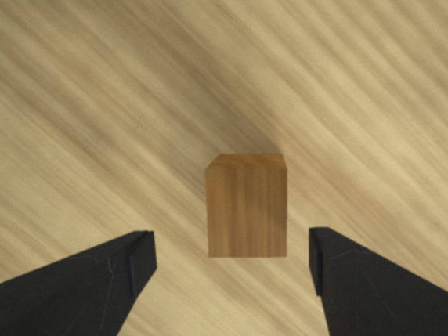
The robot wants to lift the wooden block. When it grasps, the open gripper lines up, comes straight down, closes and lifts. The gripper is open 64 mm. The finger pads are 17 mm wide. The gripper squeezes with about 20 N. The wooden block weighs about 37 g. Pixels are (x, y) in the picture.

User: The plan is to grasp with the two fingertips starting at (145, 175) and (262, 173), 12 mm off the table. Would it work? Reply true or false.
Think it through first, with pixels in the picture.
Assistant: Way in: a finger hits the wooden block at (262, 205).
Answer: false
